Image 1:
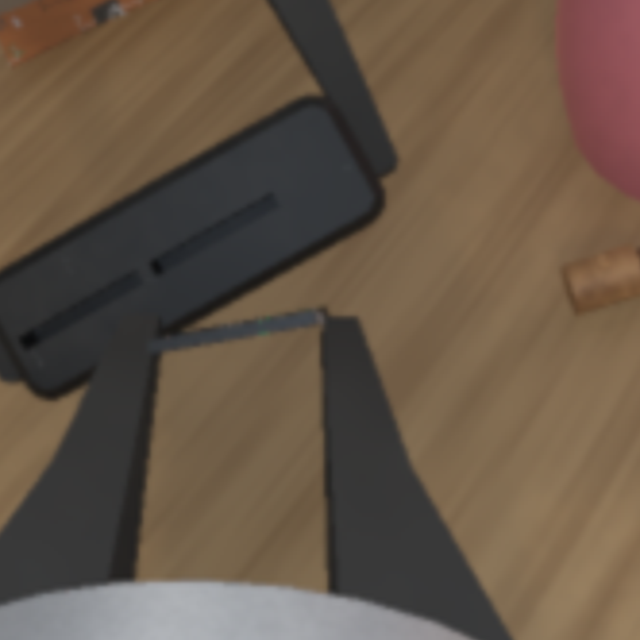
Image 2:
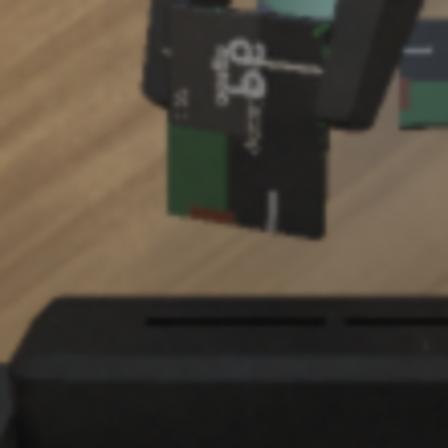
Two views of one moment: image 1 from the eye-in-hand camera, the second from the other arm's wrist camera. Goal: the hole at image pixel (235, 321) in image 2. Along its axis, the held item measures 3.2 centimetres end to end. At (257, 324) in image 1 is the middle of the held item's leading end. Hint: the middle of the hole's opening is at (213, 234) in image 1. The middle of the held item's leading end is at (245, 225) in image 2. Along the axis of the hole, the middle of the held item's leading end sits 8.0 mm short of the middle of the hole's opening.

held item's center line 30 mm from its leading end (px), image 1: (232, 332)
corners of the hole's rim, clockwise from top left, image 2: (146, 316), (326, 317), (326, 325), (143, 324)
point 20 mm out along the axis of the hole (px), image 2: (231, 179)
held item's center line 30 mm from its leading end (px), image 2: (247, 25)
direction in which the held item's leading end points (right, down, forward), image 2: [-0.02, 0.89, 0.45]
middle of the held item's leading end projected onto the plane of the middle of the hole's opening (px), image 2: (246, 276)
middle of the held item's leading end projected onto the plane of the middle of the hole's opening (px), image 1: (259, 320)

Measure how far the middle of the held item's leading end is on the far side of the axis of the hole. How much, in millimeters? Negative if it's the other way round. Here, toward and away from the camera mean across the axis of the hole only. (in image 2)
17

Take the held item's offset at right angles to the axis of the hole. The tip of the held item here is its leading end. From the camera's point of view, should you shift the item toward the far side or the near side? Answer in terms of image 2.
The near side

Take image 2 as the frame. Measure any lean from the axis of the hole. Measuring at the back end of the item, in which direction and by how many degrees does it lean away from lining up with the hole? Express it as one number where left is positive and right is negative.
-2°

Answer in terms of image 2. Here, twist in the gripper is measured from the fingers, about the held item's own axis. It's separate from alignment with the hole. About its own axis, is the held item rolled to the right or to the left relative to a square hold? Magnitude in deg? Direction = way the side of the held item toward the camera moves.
right, 11 degrees

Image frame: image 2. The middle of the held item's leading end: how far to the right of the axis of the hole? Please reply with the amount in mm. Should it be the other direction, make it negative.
2

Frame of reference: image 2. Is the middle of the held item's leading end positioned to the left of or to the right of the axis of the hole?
right

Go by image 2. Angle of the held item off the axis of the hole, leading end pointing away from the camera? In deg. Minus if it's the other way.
5

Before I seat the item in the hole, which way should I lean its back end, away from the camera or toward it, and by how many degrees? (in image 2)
Away from the camera, by 5 degrees.

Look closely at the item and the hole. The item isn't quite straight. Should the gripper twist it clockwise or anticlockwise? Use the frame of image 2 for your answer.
anticlockwise

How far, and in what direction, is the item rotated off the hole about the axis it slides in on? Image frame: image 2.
19 degrees clockwise
